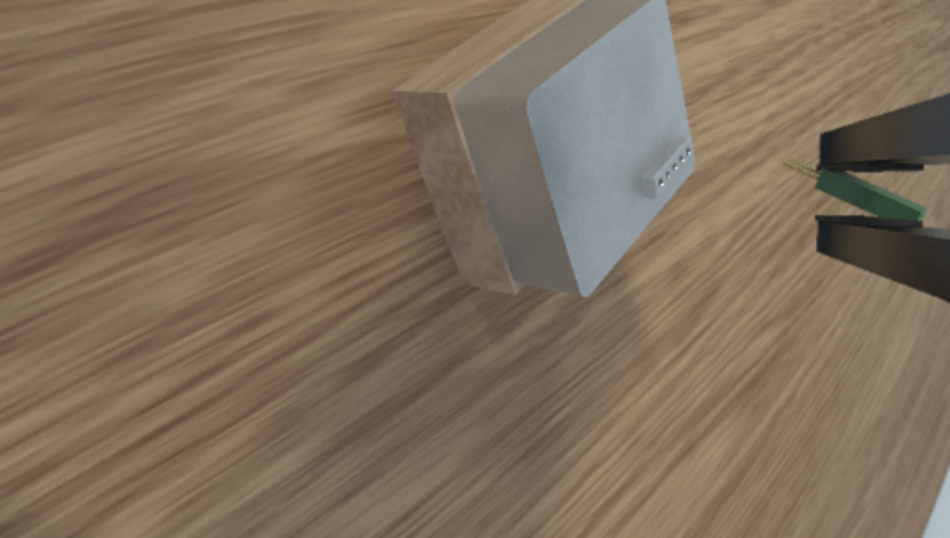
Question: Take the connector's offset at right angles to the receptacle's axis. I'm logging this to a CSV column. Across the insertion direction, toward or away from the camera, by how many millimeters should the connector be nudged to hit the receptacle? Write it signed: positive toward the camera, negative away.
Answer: 2
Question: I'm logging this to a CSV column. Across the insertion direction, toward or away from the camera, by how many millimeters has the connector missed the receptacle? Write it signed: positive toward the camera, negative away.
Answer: -2
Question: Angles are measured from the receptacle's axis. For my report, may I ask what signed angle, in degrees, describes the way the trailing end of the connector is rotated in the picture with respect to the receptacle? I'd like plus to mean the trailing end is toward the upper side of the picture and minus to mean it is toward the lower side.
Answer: -17.5°
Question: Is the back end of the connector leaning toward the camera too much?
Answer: No
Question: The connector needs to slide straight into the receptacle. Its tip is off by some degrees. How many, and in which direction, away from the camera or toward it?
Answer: 7.6 degrees, toward the camera.
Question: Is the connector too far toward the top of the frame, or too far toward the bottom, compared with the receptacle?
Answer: Too far toward the top
